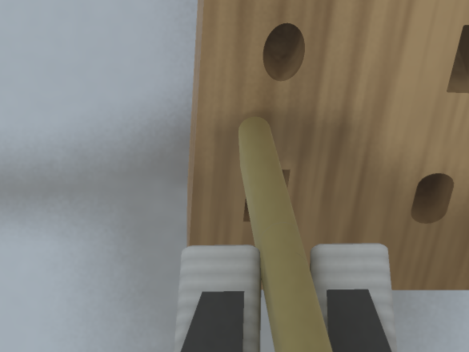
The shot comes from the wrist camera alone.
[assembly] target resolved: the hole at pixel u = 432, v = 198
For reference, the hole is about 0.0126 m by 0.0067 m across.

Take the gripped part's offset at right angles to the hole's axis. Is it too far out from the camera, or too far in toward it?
Too far in toward the camera, 23.1 mm.
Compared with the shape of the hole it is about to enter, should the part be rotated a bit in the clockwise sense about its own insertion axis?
Yes
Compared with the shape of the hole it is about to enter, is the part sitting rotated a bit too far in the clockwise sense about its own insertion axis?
No
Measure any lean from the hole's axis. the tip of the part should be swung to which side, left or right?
right
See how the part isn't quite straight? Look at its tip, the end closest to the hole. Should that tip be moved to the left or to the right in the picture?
Right
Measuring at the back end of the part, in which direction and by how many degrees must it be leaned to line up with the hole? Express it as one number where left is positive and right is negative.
+6°
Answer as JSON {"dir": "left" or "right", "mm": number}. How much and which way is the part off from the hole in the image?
{"dir": "left", "mm": 28.2}
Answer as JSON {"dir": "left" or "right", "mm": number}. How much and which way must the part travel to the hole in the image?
{"dir": "right", "mm": 28.2}
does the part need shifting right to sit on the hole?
yes
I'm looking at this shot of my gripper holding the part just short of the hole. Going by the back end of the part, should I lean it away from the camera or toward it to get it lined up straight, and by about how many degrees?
Away from the camera, 17°
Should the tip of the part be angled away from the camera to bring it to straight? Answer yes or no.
no
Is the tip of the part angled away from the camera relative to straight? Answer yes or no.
yes
